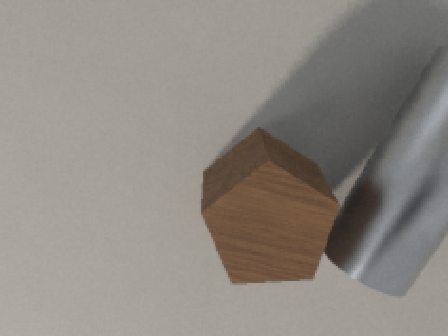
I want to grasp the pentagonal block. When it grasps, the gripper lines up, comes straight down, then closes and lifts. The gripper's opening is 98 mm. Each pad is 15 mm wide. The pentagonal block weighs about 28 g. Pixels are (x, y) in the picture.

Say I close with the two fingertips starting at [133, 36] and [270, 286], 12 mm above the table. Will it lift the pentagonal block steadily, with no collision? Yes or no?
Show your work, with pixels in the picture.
Way in: clear.
The fingers overlap it by 31 mm from their tips.
Width at the pads: 31 mm
Once gripped, the pads press on it about 20° from head-on.
Weight: about 28 g
Center of mass: [265, 205], 14 mm horizontally from the middle of where it's gripped
The pads can hold that.
Answer: Yes
